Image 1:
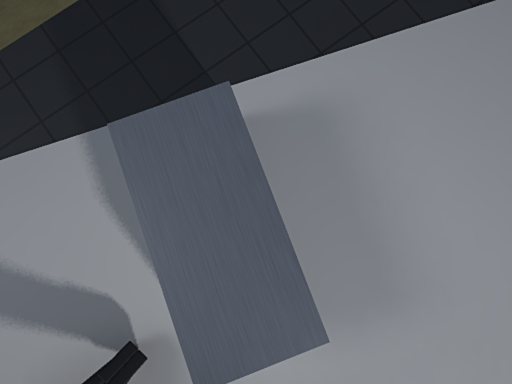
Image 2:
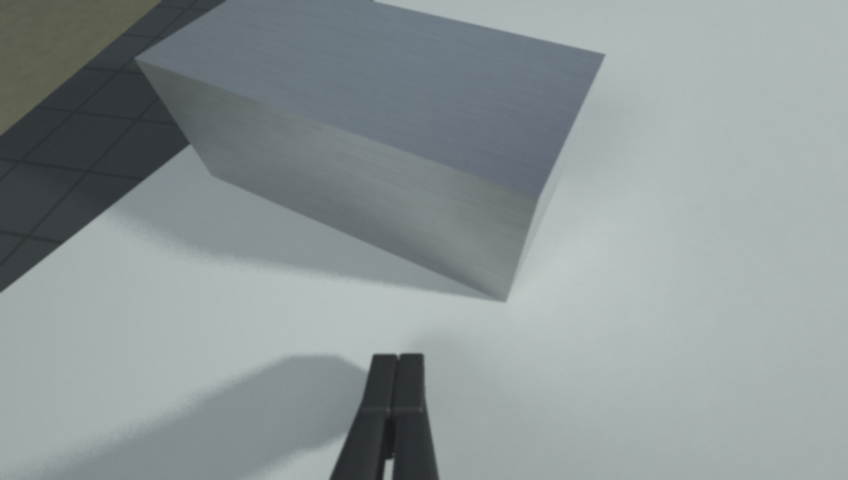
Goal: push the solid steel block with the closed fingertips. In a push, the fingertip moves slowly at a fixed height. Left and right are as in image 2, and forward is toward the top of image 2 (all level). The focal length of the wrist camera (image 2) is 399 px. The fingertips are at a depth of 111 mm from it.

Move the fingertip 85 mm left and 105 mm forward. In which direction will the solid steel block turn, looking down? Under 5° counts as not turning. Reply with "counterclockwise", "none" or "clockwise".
clockwise

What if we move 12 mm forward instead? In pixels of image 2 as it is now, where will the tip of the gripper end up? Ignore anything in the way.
(400, 336)

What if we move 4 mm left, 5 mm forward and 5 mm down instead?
(389, 362)

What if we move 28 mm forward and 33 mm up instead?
(393, 225)
